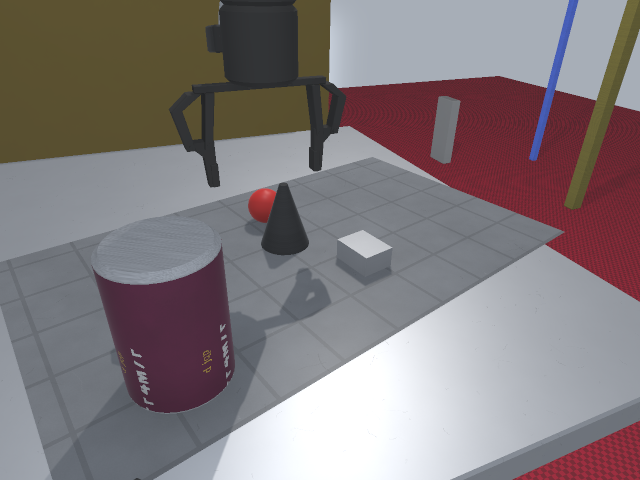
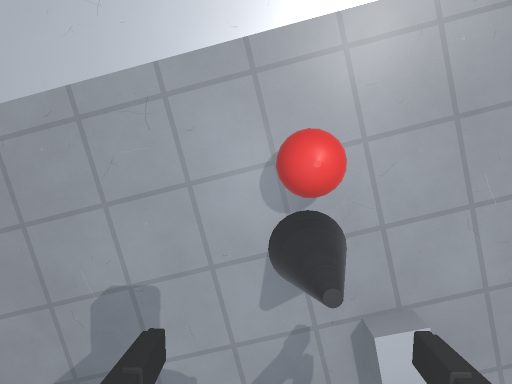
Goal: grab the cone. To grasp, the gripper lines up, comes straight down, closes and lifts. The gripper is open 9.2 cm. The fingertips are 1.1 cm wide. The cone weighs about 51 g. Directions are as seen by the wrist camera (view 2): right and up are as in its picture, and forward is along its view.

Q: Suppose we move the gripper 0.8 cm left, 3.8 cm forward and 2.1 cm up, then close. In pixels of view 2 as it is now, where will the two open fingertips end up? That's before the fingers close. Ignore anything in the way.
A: [174, 263] and [355, 264]

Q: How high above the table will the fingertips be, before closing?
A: 4.4 cm

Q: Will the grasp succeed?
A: Yes.

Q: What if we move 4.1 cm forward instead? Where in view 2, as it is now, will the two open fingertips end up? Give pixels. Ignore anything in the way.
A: [191, 301] and [368, 303]

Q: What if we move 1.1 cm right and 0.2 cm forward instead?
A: [195, 341] and [438, 344]

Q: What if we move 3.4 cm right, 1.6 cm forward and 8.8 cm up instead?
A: [256, 121] and [471, 120]
